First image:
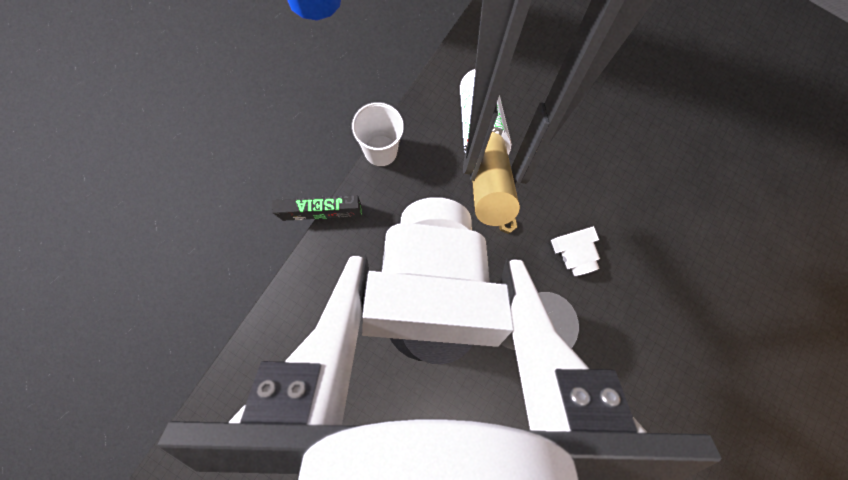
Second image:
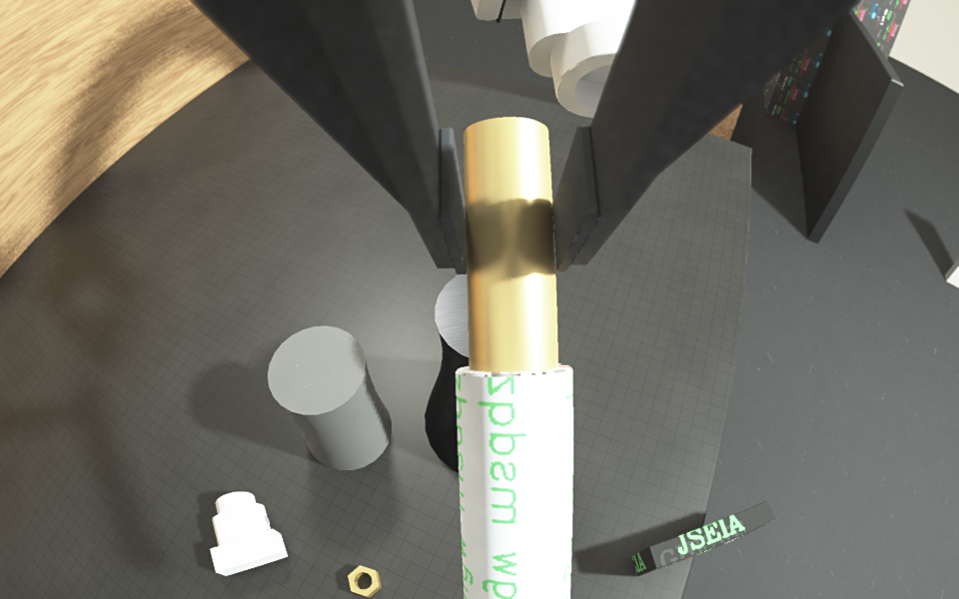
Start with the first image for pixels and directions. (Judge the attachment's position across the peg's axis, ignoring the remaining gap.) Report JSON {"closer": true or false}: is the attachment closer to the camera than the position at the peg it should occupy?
{"closer": true}
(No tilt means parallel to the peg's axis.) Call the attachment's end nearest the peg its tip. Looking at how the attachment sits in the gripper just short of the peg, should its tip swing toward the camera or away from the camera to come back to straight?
Its tip should swing 10° away from the camera.
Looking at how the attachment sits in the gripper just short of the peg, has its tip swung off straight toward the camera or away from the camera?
Its tip has swung 10° toward the camera.
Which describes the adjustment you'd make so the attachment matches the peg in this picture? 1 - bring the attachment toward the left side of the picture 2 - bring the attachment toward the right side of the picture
2
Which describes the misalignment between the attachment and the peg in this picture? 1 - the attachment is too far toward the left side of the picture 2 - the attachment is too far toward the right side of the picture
1
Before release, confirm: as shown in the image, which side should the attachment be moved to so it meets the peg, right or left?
Right
